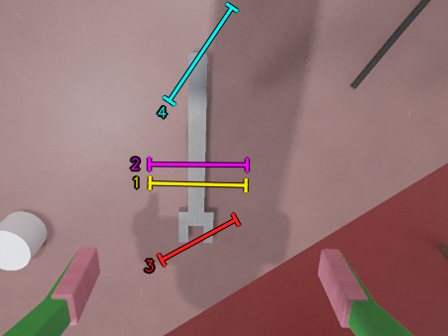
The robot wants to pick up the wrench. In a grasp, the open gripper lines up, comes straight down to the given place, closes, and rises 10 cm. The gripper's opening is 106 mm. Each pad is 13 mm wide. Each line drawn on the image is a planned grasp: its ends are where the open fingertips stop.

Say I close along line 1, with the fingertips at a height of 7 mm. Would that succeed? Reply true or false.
true
